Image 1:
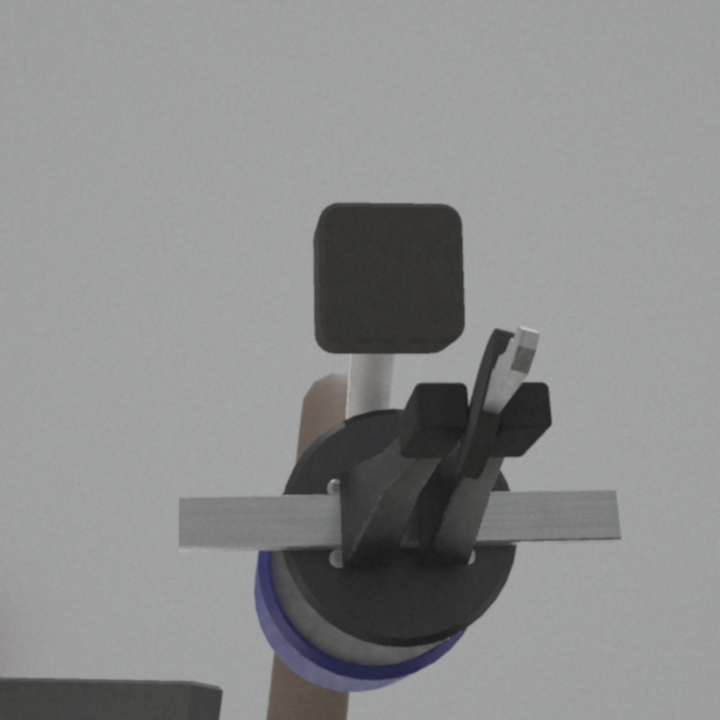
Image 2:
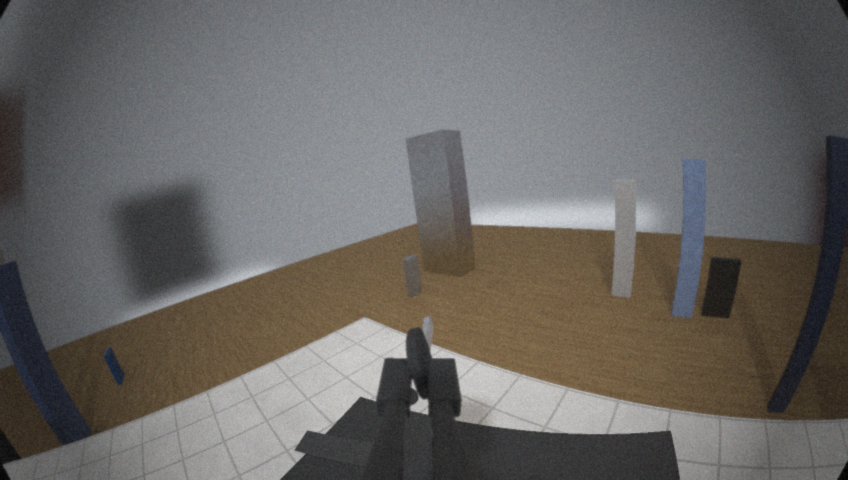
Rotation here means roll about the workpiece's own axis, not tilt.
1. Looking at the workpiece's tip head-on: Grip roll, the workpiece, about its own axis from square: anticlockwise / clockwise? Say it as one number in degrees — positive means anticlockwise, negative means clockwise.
-16

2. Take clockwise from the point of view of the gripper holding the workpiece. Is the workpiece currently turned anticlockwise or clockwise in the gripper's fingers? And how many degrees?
Anticlockwise, 16°

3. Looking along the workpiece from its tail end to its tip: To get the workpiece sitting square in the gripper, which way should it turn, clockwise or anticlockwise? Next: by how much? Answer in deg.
Clockwise, 16°

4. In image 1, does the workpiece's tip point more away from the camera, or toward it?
Toward

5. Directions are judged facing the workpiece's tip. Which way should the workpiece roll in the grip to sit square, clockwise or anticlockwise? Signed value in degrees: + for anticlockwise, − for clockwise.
16

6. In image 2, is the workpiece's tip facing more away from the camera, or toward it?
Away
